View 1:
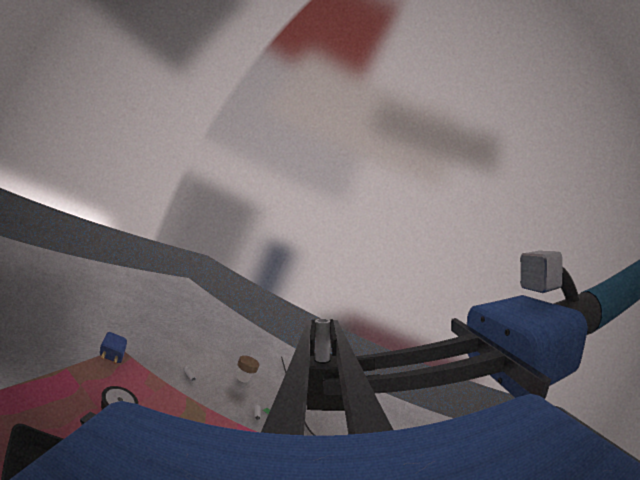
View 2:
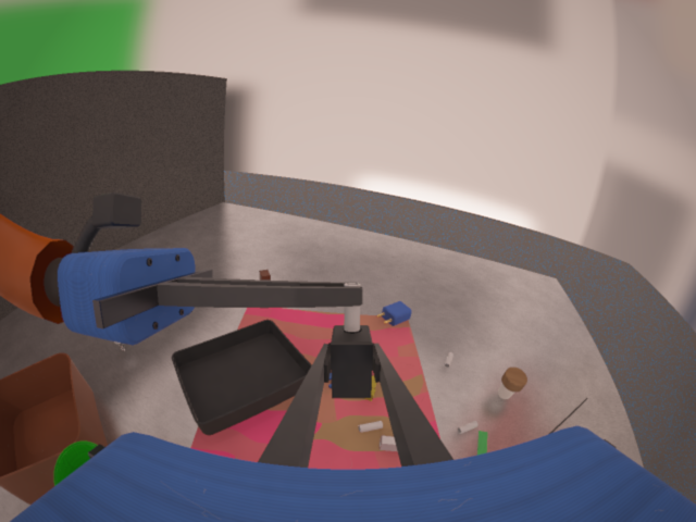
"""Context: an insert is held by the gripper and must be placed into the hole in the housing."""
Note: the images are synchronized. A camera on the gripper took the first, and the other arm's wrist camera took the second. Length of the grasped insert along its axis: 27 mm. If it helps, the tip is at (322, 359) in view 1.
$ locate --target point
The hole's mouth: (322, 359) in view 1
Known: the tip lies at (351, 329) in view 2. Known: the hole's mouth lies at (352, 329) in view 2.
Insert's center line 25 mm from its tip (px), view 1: (322, 323)
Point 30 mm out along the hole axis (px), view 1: (323, 316)
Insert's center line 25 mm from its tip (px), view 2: (352, 287)
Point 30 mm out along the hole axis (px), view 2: (352, 279)
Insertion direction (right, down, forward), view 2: [0.00, 1.00, 0.09]
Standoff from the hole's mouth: 0.2 mm
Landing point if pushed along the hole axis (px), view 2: (351, 329)
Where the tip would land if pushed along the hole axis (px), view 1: (322, 359)
